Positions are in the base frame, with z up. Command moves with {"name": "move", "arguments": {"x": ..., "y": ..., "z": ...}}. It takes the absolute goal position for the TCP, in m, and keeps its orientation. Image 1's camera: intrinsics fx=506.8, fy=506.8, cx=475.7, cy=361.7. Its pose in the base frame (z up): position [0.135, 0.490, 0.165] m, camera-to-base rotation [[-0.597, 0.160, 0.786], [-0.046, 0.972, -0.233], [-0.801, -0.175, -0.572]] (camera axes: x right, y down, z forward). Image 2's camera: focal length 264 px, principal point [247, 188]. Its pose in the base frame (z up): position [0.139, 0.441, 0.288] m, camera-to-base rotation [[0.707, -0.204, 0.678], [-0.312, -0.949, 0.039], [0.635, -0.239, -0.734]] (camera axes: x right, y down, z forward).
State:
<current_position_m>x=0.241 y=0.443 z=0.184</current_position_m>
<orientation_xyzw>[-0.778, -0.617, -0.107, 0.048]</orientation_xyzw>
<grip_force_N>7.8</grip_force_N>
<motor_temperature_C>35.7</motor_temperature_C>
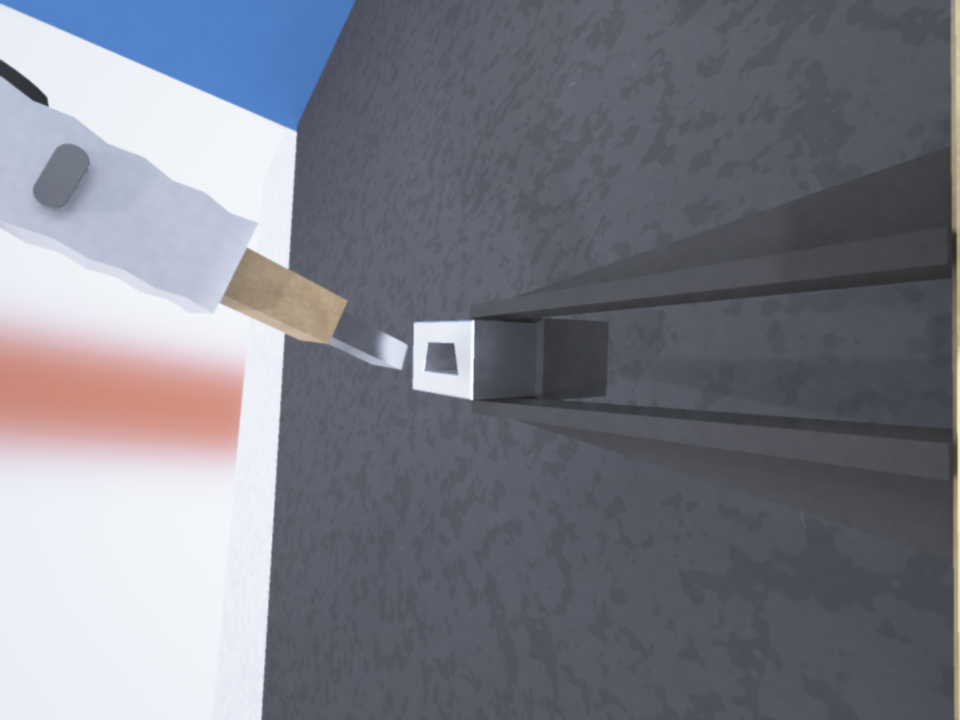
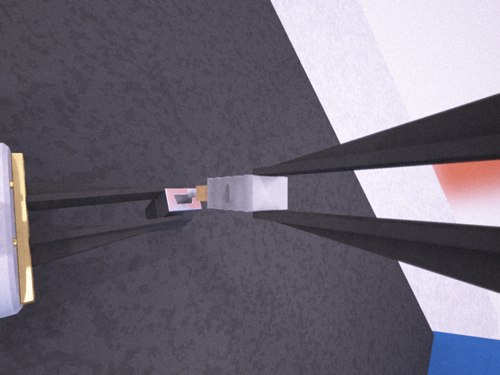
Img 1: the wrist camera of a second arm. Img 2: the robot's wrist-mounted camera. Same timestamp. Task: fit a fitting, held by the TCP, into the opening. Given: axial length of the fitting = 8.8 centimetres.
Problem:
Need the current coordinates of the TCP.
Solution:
x=0.241 y=0.443 z=0.184
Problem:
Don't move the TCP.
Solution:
{"name": "move", "arguments": {"x": 0.241, "y": 0.443, "z": 0.184}}
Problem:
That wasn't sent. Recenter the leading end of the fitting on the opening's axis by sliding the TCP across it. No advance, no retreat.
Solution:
{"name": "move", "arguments": {"x": 0.237, "y": 0.444, "z": 0.184}}
